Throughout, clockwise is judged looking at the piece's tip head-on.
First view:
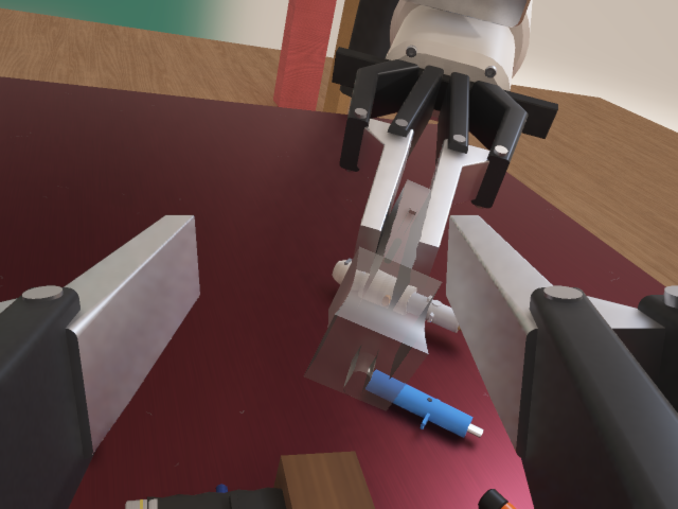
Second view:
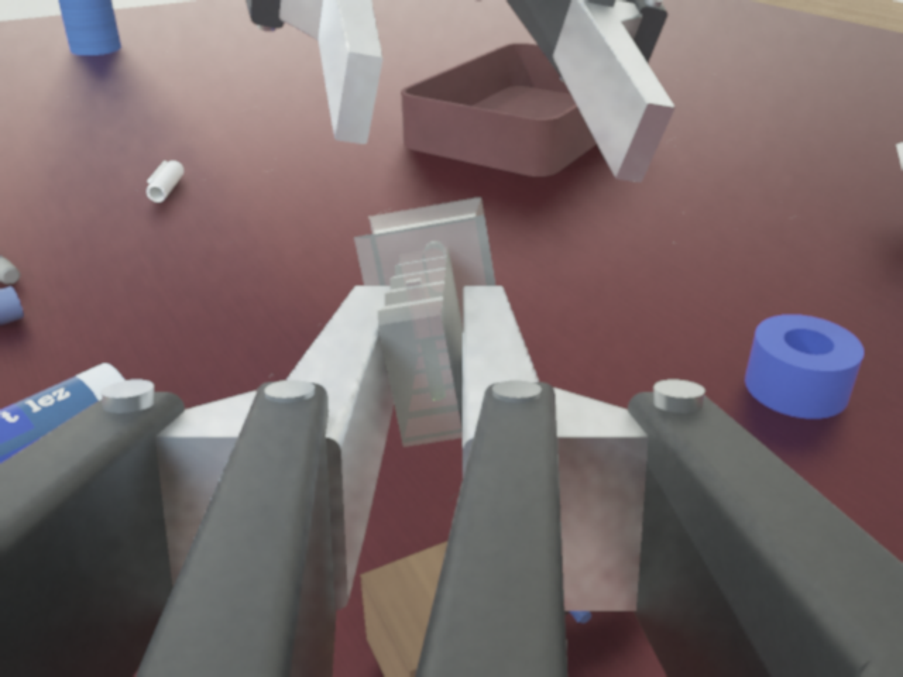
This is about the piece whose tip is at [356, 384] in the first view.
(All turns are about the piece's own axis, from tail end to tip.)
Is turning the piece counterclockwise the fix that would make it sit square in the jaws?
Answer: yes
